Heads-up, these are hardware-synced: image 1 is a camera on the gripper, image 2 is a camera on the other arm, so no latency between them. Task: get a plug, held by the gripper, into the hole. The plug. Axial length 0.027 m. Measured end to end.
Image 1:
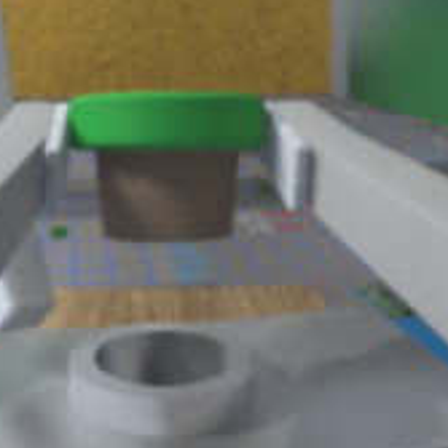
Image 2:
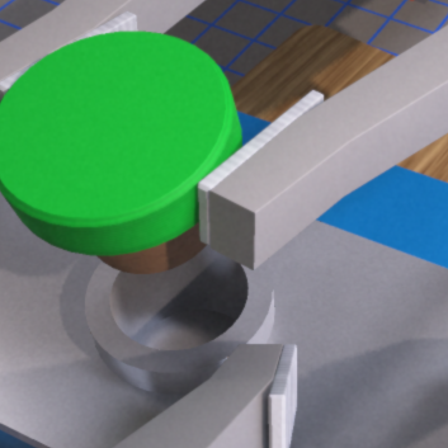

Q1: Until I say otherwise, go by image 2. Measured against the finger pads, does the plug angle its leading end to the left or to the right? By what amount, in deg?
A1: 0 degrees
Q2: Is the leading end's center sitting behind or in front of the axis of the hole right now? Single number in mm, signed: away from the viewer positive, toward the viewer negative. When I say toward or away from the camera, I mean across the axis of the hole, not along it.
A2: -1
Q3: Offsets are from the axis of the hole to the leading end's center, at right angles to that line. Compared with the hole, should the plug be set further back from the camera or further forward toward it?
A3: Further back
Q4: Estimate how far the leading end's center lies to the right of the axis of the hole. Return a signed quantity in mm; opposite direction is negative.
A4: -2
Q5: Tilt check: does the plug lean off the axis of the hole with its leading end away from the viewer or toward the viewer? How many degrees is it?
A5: Away, 7 degrees
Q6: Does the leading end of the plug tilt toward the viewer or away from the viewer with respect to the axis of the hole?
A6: Away
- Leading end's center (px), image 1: [167, 235]
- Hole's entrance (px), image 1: [163, 356]
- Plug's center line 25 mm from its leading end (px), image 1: [166, 107]
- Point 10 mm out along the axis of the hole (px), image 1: [164, 310]
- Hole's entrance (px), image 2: [179, 292]
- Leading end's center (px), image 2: [153, 213]
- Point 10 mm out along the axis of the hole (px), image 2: [172, 261]
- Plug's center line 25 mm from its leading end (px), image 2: [111, 124]
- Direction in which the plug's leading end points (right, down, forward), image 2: [0.07, 0.52, 0.85]
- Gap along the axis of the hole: 25 mm
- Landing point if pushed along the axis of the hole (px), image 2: [172, 296]
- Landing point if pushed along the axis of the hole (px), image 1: [165, 353]
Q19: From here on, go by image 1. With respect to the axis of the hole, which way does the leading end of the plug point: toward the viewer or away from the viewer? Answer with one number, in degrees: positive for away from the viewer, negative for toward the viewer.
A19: -10
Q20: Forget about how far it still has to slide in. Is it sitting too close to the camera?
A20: No
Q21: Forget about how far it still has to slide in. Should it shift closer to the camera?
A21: Yes
